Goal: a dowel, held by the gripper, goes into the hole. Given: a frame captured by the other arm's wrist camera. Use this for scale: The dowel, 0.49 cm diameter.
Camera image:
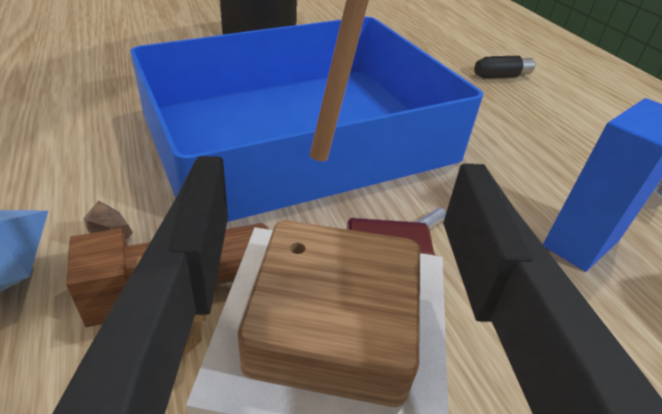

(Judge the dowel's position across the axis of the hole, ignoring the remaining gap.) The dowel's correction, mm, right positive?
-4.5 mm
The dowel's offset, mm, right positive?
4.5 mm
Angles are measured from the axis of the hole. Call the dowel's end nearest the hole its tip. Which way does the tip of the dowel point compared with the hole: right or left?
Left
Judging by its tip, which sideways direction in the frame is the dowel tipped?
Left
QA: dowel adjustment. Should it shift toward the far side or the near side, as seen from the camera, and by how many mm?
Far side, 4.4 mm
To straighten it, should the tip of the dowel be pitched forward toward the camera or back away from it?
The tip should be pitched back away from the camera.
